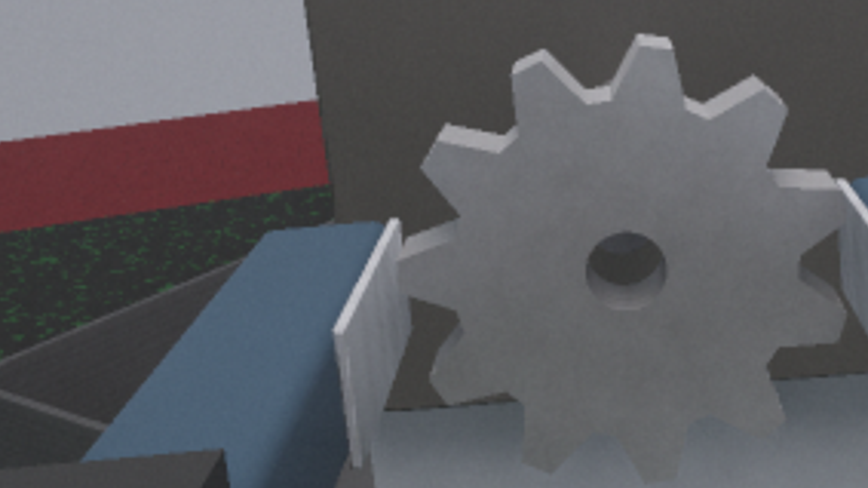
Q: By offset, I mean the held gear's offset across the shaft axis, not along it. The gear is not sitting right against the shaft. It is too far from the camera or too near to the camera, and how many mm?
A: Too far from the camera, by 2.2 mm.

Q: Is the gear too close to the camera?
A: No.

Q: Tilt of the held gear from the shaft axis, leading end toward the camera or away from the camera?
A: Away

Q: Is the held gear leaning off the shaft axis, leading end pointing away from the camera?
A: Yes

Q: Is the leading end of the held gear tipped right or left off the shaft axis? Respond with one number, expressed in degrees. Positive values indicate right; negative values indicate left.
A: -1

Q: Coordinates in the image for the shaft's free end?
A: (621, 223)

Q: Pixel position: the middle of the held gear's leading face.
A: (624, 248)

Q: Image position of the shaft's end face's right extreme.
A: (653, 222)

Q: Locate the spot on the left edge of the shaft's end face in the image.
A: (588, 223)

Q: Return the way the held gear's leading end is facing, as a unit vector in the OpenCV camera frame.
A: [-0.04, -0.19, 0.98]

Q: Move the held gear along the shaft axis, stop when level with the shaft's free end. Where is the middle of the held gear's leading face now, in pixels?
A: (624, 242)

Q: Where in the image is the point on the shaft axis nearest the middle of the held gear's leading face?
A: (621, 228)
